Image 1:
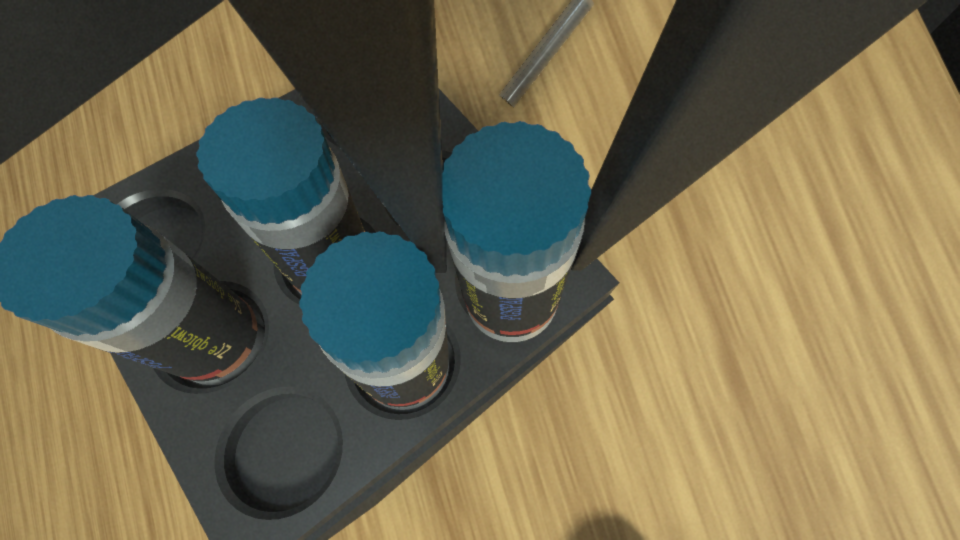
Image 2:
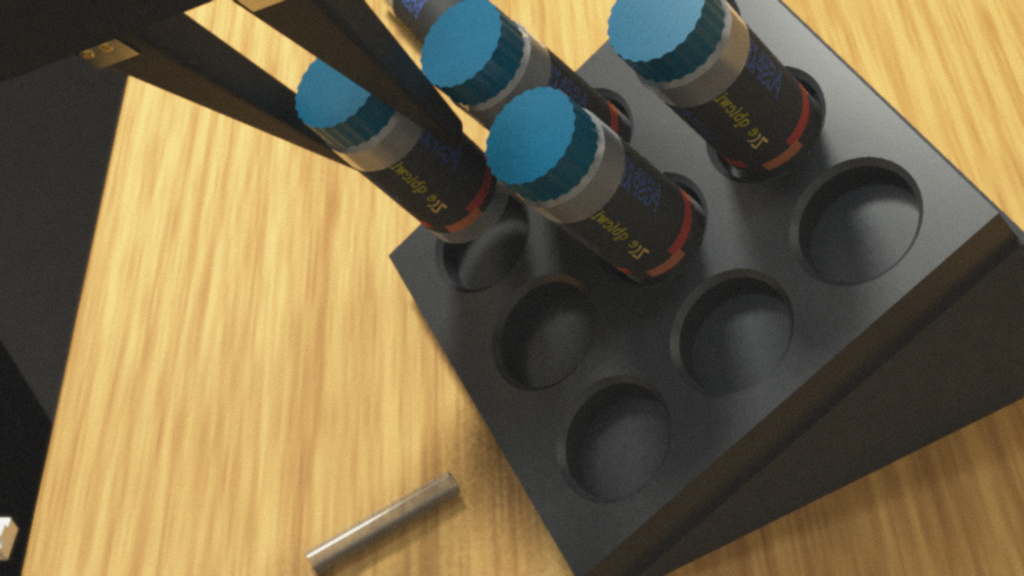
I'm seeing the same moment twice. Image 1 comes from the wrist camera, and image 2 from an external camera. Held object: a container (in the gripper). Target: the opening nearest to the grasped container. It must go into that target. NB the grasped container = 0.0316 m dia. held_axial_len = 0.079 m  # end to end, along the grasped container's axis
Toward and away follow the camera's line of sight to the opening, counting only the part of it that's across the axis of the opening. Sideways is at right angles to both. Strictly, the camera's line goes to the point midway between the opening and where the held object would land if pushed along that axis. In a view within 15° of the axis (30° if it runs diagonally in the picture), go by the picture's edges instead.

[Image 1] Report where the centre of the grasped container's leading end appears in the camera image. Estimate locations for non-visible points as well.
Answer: (511, 298)
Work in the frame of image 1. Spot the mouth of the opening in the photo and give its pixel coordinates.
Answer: (509, 281)
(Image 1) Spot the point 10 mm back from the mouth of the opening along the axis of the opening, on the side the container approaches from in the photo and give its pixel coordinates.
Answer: (511, 271)
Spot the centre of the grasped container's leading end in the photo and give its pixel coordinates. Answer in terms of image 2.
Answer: (470, 204)
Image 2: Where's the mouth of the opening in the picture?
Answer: (481, 238)
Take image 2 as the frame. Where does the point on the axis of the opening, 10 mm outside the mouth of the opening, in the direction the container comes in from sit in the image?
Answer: (464, 227)
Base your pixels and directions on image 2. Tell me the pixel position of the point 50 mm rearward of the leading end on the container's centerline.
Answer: (389, 131)
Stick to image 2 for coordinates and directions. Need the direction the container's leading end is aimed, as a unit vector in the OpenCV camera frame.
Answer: [0.48, 0.40, 0.78]
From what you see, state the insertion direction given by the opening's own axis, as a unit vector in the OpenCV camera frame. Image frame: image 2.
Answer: [0.56, 0.35, 0.75]
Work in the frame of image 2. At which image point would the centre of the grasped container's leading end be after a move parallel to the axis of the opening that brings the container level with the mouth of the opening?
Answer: (484, 213)
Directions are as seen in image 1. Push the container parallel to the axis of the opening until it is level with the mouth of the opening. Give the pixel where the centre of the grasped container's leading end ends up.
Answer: (509, 305)
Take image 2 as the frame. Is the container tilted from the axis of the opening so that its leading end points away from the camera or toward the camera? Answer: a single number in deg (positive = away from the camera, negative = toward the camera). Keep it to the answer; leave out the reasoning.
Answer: 3
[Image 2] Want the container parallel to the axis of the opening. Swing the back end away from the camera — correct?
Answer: Yes
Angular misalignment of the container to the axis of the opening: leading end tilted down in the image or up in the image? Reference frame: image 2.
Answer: Down
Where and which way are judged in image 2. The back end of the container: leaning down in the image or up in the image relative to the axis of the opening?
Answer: Up
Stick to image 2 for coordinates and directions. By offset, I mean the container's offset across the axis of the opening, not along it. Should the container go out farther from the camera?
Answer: No
